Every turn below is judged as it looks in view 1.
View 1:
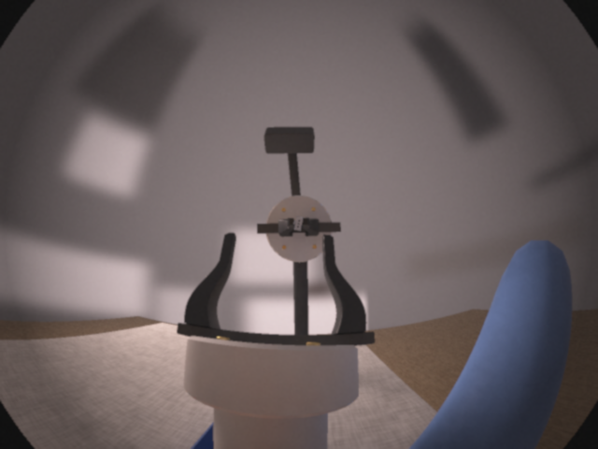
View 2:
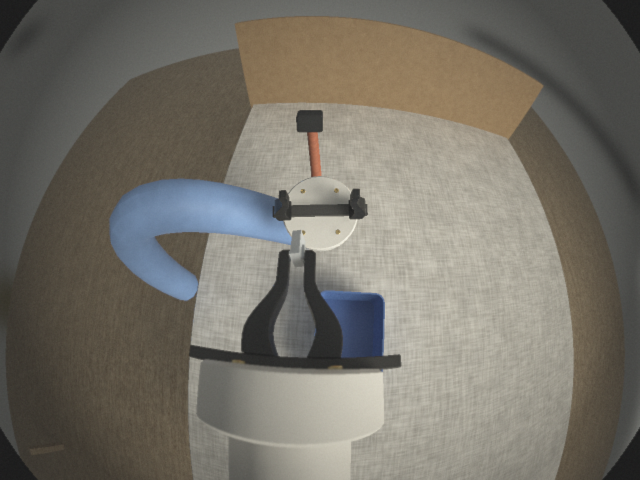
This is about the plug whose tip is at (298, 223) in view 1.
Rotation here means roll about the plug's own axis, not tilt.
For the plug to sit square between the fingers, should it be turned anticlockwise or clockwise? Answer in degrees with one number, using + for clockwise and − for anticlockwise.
-12
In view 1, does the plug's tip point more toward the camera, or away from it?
Toward
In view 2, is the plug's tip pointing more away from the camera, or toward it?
Away
